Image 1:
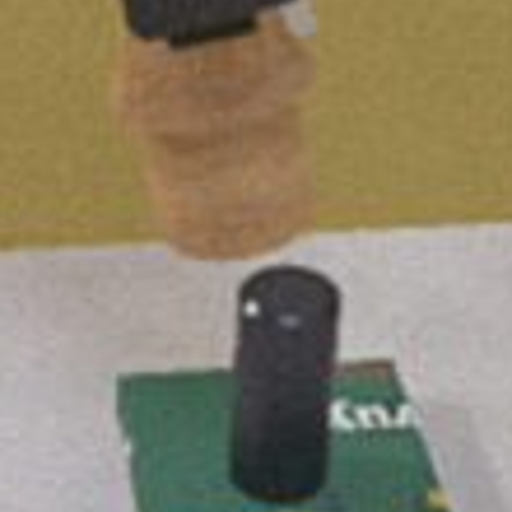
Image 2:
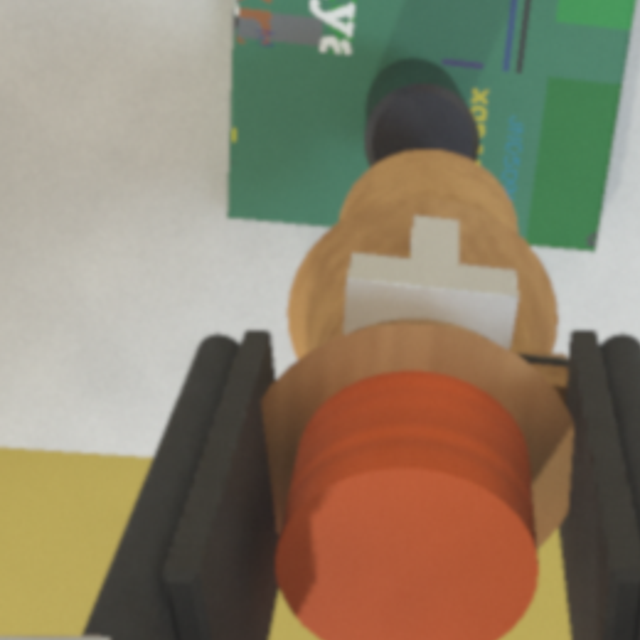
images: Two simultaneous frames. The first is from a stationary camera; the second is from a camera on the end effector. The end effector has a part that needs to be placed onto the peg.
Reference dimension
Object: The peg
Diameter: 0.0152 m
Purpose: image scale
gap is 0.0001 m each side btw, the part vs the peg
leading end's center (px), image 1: (237, 219)
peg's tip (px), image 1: (290, 289)
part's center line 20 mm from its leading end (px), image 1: (215, 95)
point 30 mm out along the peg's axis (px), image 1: (303, 109)
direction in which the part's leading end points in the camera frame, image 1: [0.17, 0.85, 0.49]
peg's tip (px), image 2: (422, 144)
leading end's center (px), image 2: (428, 234)
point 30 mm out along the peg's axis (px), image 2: (434, 193)
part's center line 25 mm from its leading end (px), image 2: (422, 337)
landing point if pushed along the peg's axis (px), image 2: (424, 209)
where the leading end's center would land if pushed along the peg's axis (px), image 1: (233, 297)
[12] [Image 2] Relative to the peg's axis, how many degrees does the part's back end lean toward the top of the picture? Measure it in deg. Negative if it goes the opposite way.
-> -10.4
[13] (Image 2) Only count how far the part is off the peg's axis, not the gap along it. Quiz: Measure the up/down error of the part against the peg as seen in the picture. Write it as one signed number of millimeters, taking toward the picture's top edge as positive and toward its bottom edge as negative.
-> -8.6 mm
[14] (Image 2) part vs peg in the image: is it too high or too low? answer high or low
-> low
